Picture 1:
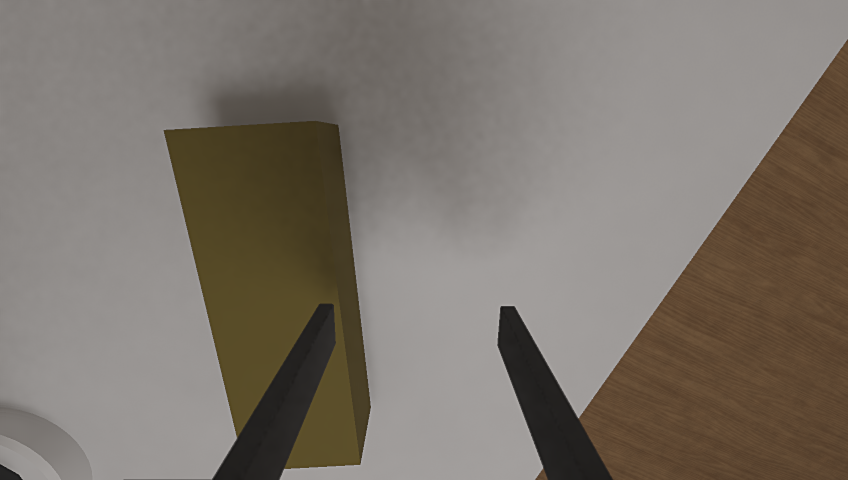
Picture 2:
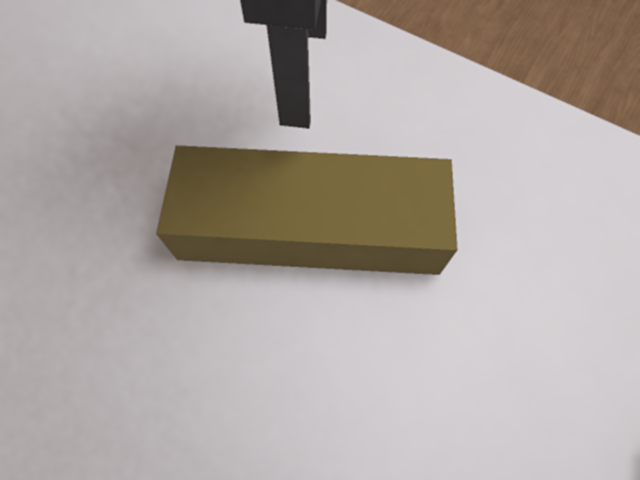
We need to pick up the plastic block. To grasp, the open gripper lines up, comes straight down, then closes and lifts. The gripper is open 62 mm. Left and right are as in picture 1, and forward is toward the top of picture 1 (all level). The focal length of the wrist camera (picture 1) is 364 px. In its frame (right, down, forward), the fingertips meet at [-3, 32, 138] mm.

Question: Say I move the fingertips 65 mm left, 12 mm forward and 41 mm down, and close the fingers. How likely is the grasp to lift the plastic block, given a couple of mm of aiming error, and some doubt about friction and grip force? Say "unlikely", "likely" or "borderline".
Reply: borderline

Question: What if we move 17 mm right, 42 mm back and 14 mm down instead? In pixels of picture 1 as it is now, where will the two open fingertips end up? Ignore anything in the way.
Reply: [386, 393] and [525, 394]

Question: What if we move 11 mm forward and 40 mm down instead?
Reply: [352, 262] and [482, 264]

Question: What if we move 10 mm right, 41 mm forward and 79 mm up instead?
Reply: [263, 336] and [702, 341]

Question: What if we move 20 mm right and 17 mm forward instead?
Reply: [385, 281] and [554, 283]

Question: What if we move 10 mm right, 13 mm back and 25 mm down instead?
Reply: [372, 324] and [508, 325]

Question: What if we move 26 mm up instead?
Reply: [316, 365] and [515, 367]

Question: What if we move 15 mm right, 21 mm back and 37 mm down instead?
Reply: [385, 325] and [511, 327]
